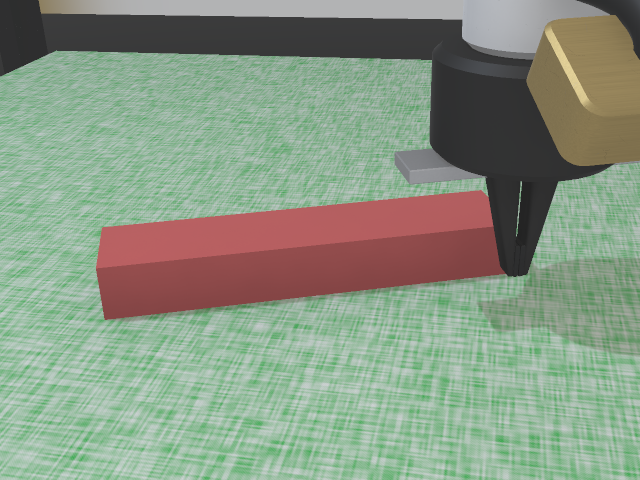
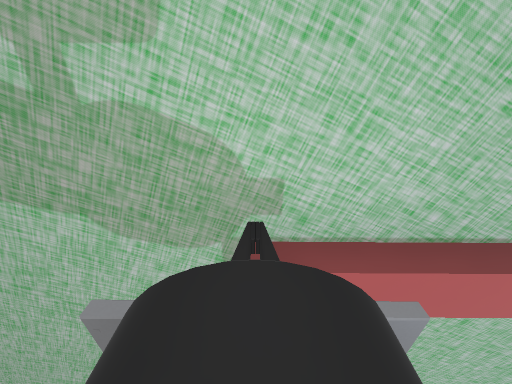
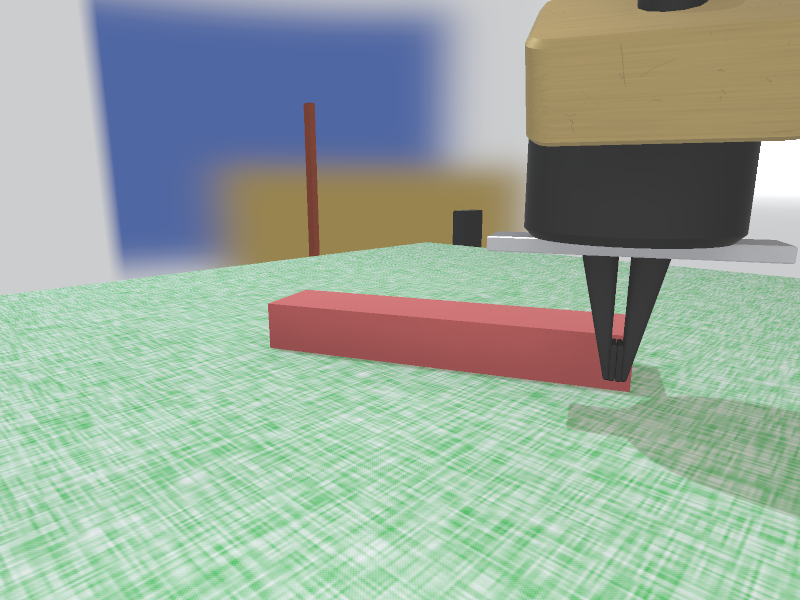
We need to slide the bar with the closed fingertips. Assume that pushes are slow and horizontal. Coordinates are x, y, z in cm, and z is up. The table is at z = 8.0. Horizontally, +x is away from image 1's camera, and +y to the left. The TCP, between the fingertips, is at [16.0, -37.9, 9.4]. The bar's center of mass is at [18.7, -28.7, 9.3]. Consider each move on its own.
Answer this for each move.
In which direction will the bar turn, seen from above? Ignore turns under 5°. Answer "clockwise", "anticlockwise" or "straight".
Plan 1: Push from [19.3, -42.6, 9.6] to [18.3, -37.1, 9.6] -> straight
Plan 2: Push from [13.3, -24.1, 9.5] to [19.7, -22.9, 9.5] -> clockwise
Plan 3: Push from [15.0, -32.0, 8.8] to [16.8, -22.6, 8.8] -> clockwise
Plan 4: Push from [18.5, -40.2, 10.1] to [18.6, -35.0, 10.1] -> straight
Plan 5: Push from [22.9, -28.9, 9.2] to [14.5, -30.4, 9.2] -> clockwise
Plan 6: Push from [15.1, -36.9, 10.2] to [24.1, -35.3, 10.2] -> anticlockwise
